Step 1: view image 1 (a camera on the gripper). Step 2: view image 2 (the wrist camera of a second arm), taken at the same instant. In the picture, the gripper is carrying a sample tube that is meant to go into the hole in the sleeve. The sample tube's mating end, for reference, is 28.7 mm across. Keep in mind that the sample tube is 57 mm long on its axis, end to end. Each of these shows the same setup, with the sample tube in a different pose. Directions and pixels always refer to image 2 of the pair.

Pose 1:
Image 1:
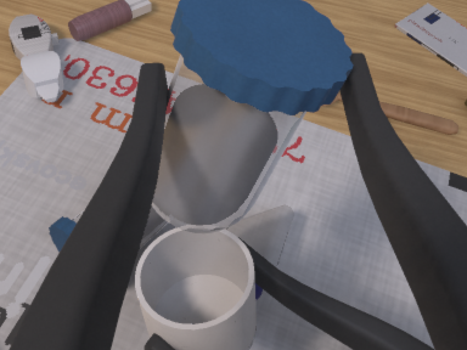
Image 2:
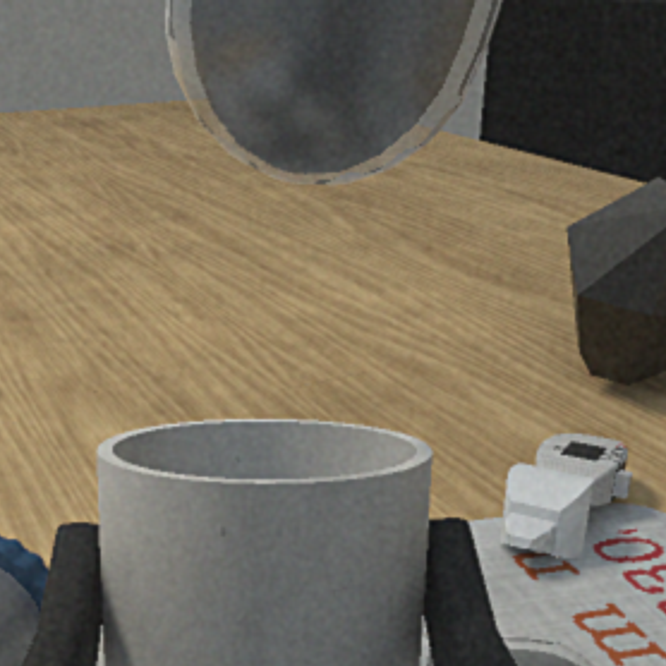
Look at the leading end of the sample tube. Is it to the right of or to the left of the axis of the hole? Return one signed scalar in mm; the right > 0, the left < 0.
+2.0
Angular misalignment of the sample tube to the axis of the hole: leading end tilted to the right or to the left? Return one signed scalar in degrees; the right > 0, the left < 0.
-13
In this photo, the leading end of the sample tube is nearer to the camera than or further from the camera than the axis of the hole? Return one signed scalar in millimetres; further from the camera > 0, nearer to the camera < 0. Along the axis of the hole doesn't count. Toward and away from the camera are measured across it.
+0.9
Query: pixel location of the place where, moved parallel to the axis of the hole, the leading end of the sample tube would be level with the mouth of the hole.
[282, 445]

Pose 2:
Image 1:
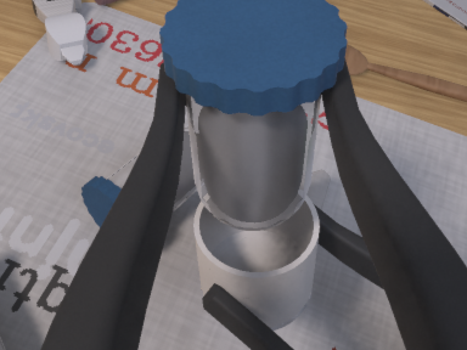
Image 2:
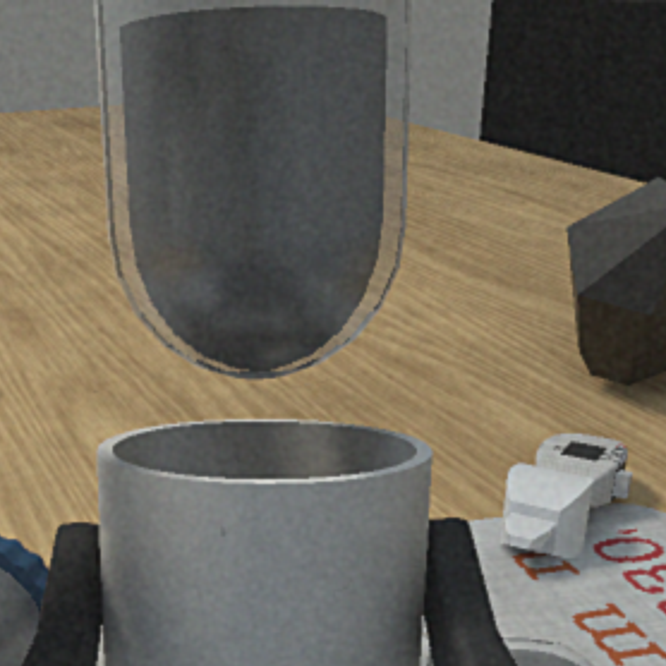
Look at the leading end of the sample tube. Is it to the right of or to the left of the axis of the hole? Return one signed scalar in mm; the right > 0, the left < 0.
-0.6
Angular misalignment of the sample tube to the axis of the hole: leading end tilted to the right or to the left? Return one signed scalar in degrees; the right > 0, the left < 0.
+1
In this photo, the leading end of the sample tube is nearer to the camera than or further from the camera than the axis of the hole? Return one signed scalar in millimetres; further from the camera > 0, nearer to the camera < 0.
+0.8
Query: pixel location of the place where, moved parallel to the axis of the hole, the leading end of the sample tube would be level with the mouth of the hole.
[257, 445]

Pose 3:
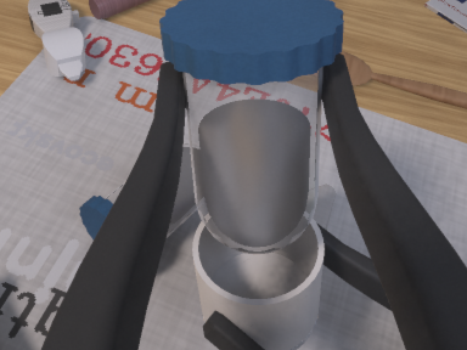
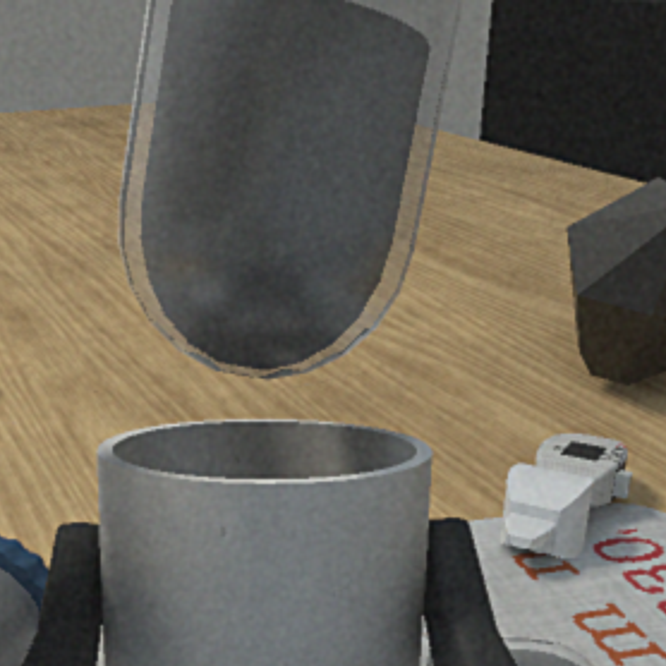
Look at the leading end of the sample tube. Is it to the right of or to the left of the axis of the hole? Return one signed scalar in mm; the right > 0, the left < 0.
-2.3
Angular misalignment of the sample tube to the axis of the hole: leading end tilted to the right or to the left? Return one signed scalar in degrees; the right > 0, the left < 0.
-10
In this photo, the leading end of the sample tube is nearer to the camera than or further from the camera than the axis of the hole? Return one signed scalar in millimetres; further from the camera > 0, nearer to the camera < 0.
-1.5
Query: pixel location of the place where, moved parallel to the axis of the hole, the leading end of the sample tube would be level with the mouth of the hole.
[240, 449]
